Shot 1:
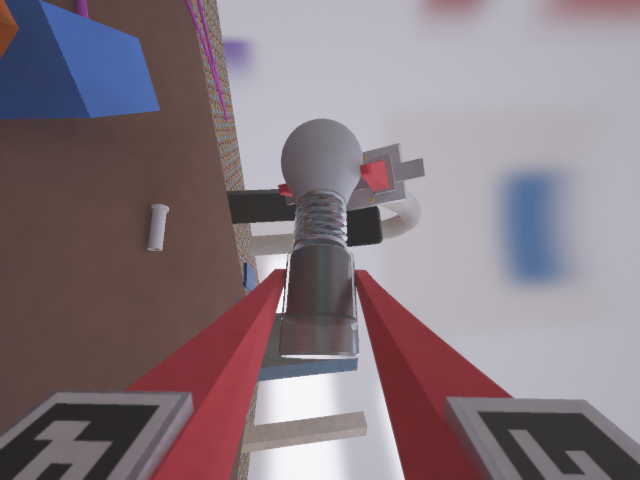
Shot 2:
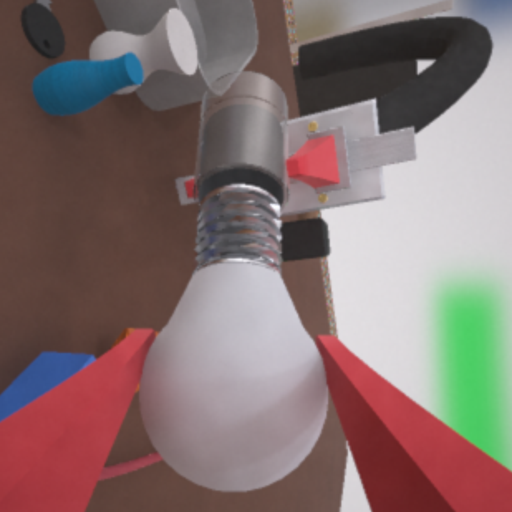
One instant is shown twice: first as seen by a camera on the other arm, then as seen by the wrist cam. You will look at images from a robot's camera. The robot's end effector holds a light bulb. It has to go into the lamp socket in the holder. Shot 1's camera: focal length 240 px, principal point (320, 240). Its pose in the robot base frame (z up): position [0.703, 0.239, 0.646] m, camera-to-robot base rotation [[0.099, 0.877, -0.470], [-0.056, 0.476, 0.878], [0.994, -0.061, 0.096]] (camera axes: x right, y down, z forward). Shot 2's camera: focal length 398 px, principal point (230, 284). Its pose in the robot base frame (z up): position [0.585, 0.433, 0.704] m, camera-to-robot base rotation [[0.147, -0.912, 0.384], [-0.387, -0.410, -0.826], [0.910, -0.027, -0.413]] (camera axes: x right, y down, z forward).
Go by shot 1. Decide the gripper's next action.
It's lined up and straight, so push it straight in.
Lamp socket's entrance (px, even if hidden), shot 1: (320, 258)
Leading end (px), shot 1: (320, 250)
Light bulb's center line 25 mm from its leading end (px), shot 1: (321, 206)
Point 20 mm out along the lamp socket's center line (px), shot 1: (321, 221)
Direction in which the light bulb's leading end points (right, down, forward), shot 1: [-0.02, 0.88, -0.48]
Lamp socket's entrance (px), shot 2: (240, 198)
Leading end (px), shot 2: (239, 209)
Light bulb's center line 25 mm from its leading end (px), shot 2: (237, 281)
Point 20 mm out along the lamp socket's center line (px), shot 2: (239, 252)
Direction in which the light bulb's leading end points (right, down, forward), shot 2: [0.04, -0.90, 0.43]
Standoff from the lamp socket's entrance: 4.3 mm
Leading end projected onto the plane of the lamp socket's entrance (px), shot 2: (239, 198)
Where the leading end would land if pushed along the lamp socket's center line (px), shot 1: (319, 258)
